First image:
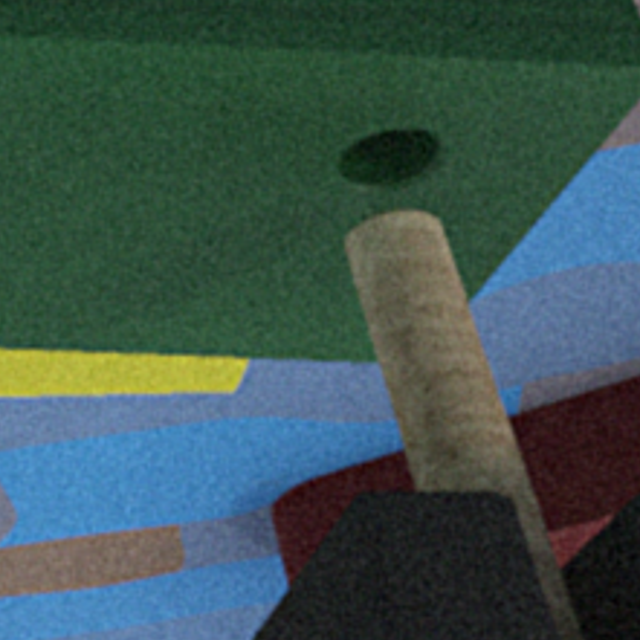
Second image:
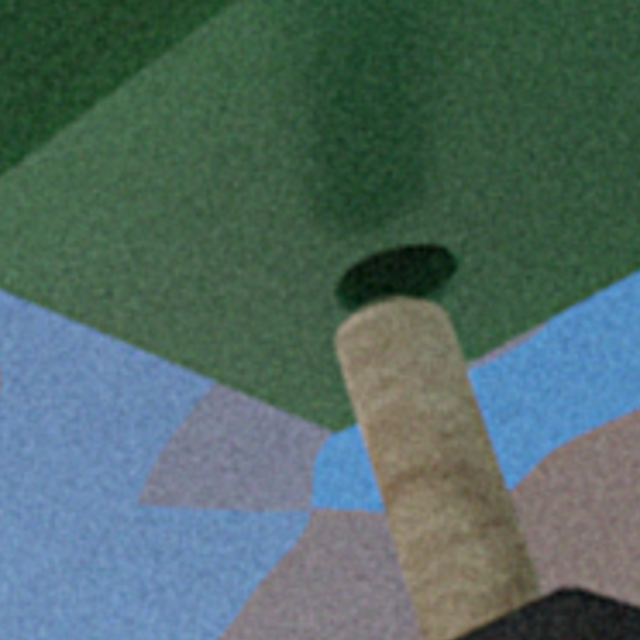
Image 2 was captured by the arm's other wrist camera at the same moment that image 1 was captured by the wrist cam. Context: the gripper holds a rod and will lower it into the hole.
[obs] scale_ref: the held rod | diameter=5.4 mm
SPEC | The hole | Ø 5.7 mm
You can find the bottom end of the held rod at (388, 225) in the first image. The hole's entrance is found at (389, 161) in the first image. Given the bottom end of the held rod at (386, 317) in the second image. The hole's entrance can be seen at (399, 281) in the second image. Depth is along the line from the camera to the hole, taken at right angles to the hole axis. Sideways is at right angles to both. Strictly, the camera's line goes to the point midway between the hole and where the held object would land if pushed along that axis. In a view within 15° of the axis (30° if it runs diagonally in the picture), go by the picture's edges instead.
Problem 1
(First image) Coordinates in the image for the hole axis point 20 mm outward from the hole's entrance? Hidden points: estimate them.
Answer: (492, 471)

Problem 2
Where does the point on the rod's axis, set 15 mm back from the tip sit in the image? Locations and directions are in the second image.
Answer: (475, 592)

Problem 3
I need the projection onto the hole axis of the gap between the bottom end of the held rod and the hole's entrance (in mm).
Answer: 3.0 mm

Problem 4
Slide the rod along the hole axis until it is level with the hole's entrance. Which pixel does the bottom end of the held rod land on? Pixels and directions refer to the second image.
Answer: (370, 267)

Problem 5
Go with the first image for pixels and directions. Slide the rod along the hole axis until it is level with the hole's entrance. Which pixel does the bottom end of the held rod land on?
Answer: (375, 183)

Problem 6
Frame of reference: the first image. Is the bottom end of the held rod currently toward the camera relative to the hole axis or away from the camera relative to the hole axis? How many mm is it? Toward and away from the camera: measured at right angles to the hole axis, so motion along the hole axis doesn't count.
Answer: away, 1.9 mm

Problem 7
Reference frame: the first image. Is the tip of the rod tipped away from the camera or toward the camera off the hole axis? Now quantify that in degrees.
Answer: 0 degrees
